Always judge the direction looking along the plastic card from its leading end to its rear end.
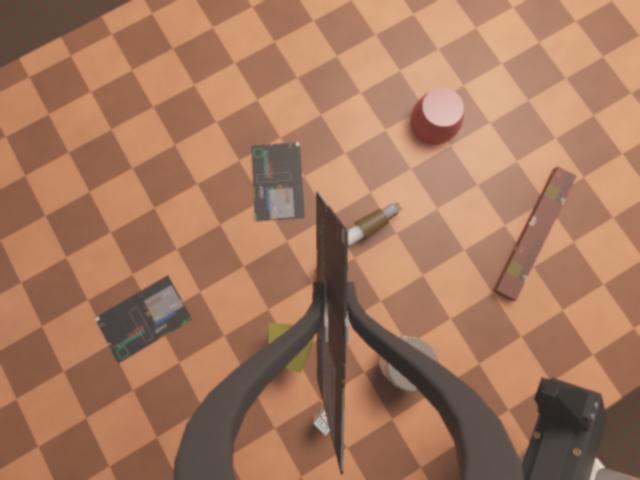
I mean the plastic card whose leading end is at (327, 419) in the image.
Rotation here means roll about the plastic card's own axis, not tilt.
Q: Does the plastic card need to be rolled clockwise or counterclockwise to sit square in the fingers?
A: Counterclockwise
